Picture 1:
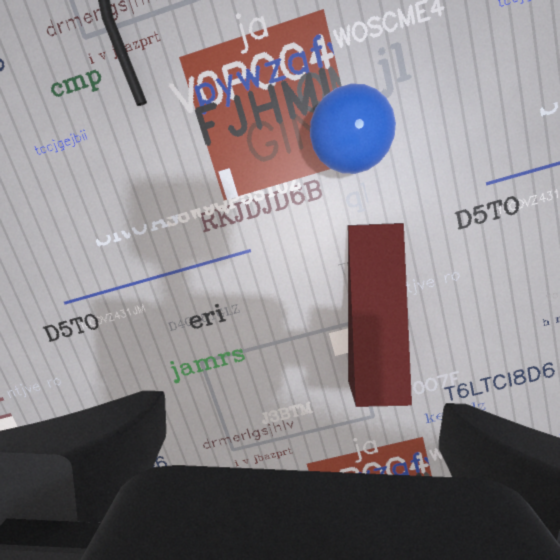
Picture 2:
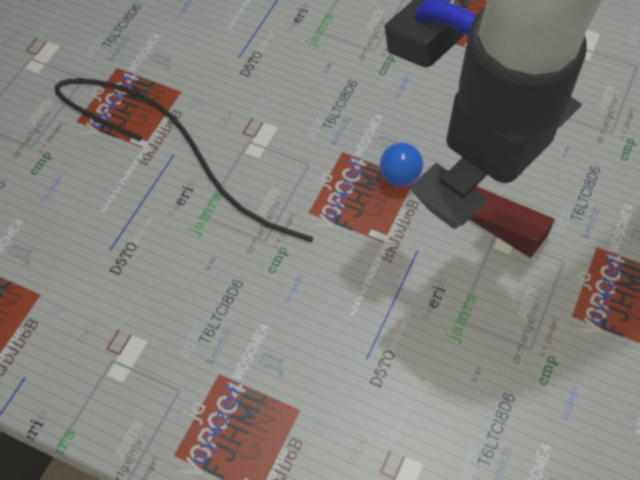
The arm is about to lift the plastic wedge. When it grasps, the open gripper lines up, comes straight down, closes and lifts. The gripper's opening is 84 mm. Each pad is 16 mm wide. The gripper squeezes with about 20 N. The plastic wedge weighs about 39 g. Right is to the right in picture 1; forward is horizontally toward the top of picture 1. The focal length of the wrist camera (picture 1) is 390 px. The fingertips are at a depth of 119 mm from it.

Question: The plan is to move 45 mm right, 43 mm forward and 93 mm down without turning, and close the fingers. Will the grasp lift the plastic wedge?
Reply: No.

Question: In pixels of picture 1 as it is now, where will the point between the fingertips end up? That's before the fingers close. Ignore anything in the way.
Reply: [386, 239]

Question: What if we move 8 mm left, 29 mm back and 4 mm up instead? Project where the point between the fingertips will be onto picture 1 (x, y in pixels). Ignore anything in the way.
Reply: [277, 509]

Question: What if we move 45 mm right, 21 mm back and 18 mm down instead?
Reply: [426, 443]
